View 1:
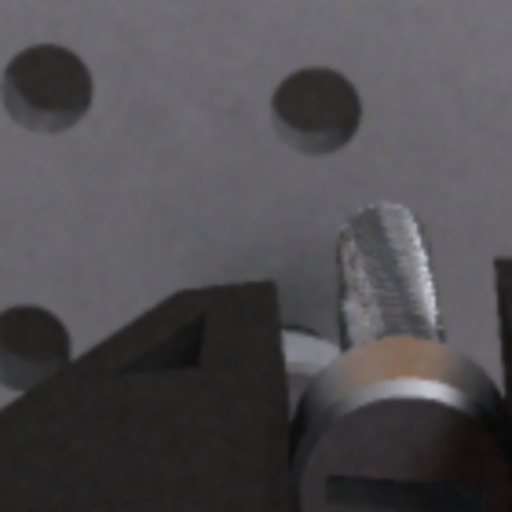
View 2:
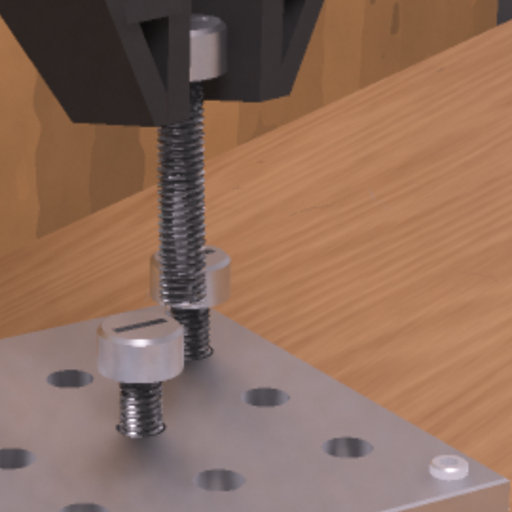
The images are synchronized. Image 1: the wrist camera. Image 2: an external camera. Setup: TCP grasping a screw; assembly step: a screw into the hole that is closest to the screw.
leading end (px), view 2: (182, 300)
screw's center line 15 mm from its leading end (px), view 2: (181, 183)
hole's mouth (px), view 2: (218, 480)
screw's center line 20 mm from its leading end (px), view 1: (394, 372)
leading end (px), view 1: (382, 246)
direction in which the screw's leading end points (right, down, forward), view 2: [0.04, 0.94, 0.34]
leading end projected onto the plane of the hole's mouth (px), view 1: (366, 146)
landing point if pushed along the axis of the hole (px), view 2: (183, 480)
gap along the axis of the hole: 24.5 mm
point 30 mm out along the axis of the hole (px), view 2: (220, 258)
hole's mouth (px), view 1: (315, 111)
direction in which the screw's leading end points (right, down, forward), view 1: [-0.02, -0.18, 0.98]
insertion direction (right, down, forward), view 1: [-0.04, -0.13, 0.99]
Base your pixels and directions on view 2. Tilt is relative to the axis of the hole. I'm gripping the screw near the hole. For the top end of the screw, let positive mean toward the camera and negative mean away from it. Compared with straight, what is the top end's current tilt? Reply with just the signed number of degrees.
-3
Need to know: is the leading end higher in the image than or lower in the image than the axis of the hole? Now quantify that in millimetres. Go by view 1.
2.7 mm lower
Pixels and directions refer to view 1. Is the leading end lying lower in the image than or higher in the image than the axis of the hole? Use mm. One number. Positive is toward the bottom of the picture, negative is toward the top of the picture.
2.7
